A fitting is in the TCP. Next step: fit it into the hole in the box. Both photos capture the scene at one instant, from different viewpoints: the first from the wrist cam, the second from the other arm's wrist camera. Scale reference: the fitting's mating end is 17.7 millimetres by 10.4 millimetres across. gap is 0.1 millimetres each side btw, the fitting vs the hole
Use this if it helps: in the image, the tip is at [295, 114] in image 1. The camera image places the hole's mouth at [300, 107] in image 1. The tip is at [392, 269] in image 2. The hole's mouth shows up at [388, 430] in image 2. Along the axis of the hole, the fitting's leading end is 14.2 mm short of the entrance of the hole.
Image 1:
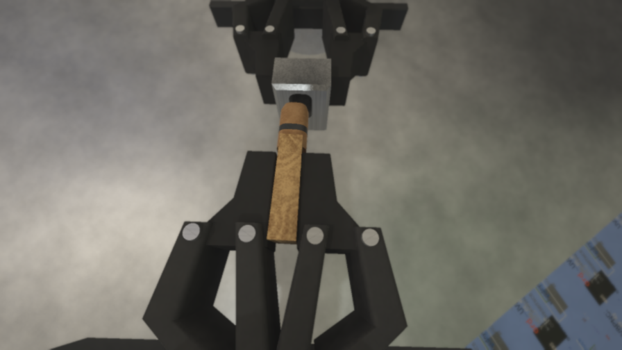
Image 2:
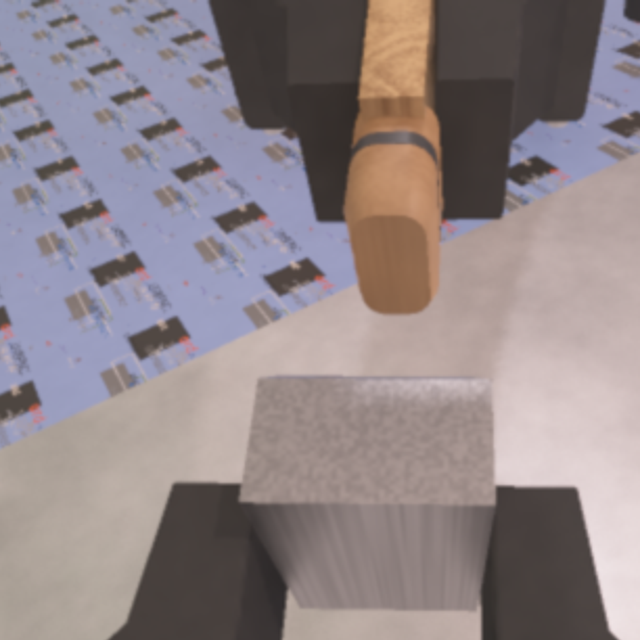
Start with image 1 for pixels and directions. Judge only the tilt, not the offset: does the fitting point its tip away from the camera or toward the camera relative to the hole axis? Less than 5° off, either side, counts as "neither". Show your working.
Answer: If it were straight, the fitting would be seen about 53° from end-on
It's seen about 55° from end-on
Its tail end leans 55 - 53 = 2° away from the camera, so its tip points toward the camera
Answer: neither
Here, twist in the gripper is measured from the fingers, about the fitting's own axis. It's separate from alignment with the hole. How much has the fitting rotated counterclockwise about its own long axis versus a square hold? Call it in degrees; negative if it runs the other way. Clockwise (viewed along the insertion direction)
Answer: -1
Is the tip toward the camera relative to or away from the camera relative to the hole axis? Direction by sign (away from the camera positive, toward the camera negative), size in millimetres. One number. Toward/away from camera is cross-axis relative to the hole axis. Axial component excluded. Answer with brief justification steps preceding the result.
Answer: Image 1: tip at [295, 114], hole at [300, 107]
Image 2: tip at [392, 269], hole at [388, 430]
Let g be the gap along the axis, d the offset away from image 1's camera, and s the offset to the right in image 1
s ≈ -2.0 mm
In image 1 it looks 2.9 mm out along the axis: 0.78 g + 0.63 d + 0.01 s = 2.9
In image 2 it looks 19.1 mm out along the axis: 0.84 g - 0.53 d - 0.1 s = 19.1
Solving: g = 14.3 mm, d = -13.0 mm
Answer: -13.0
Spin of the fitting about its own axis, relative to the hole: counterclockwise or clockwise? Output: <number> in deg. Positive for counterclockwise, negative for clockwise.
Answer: -3
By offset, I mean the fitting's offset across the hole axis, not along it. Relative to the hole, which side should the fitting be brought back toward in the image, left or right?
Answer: Right
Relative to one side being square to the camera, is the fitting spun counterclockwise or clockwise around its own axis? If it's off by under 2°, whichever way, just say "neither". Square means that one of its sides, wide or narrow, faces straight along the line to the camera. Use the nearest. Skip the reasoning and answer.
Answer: Counterclockwise
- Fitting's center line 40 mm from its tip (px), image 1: [287, 213]
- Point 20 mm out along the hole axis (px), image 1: [298, 143]
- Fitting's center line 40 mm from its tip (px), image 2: [408, 73]
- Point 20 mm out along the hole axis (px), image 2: [394, 310]
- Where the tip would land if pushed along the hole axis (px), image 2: [387, 364]
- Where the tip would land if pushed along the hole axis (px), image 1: [297, 86]
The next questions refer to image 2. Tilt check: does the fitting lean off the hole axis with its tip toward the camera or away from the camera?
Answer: Toward
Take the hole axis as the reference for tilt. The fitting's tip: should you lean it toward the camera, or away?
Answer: away
